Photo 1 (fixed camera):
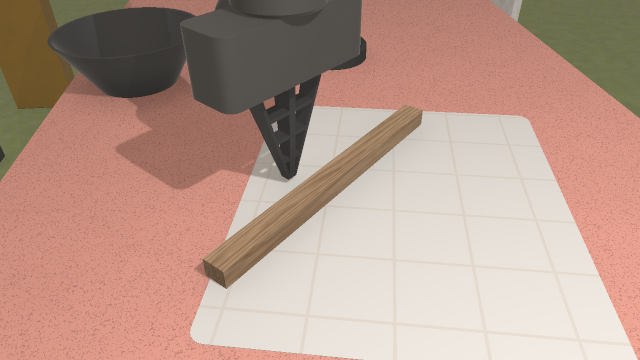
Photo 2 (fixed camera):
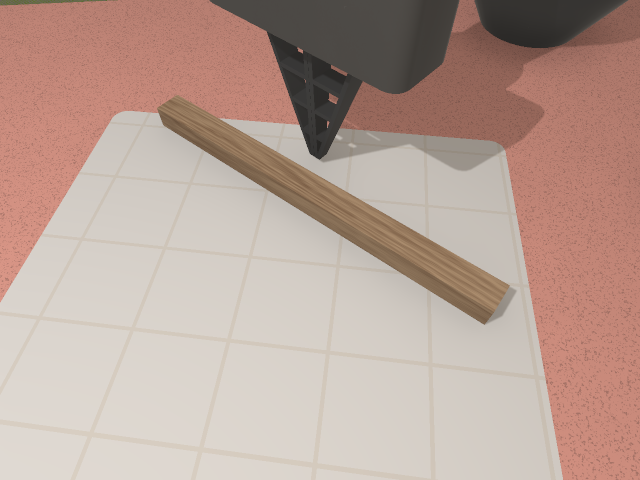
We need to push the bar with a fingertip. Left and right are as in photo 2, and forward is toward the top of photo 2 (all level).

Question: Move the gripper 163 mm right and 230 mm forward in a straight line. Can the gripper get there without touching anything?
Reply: No.
